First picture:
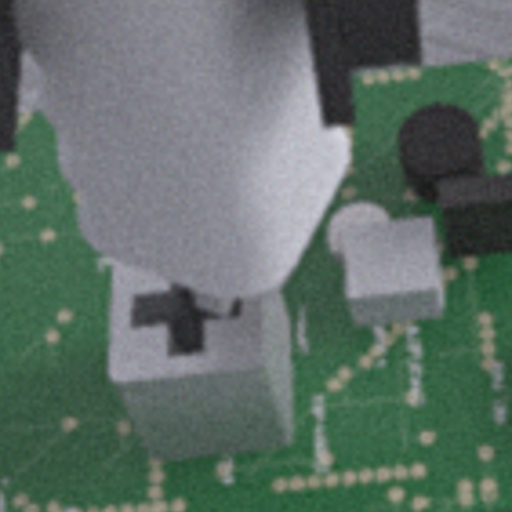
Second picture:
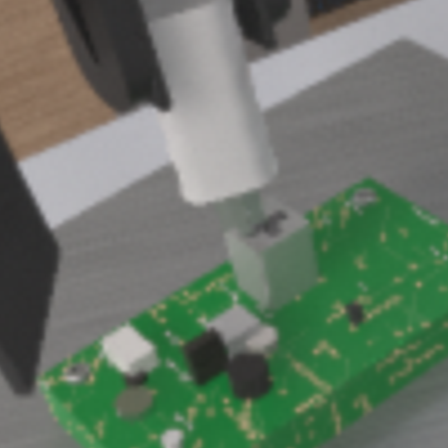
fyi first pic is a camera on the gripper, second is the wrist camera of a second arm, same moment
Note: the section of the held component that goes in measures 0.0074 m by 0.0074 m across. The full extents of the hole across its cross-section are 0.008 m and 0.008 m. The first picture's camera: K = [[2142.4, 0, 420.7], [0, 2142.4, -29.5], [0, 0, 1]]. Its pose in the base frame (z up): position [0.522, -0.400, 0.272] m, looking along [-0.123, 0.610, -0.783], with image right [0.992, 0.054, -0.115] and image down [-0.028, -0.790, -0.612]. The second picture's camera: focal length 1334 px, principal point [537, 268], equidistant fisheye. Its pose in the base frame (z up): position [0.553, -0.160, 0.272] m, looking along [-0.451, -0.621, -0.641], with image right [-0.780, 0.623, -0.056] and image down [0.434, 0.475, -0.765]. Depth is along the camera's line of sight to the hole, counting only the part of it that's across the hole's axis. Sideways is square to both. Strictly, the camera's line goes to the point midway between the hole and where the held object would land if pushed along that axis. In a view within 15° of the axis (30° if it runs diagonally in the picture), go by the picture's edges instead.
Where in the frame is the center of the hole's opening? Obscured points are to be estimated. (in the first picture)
[186, 305]
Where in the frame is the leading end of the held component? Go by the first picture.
[235, 271]
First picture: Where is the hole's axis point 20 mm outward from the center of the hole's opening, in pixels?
[124, 152]
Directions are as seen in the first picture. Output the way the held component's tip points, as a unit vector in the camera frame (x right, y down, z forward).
[0.05, 0.62, 0.78]
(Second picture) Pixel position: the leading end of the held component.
[244, 223]
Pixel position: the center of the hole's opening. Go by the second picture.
[265, 224]
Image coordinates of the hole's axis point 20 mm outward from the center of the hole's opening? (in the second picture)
[243, 124]
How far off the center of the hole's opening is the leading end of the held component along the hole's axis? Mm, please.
3.0 mm
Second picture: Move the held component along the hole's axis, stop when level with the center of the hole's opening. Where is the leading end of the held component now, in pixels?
[247, 237]
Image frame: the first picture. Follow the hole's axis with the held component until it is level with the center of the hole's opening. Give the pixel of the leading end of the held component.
[243, 292]
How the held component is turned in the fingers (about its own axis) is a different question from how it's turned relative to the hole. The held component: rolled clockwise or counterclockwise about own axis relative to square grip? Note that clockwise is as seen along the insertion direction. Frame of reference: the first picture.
Clockwise
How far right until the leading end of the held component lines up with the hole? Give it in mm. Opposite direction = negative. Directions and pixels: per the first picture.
-4.0
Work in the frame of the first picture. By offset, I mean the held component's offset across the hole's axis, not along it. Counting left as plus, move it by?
4.0 mm
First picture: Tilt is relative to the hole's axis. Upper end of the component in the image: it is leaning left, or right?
right
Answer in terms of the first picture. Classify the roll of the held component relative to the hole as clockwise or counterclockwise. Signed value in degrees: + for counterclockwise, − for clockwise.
-27.1
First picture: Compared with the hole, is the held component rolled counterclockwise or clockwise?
Clockwise
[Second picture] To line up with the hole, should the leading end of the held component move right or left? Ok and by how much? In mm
Right, 3.3 mm
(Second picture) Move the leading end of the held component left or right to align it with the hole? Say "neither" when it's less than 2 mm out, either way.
Right
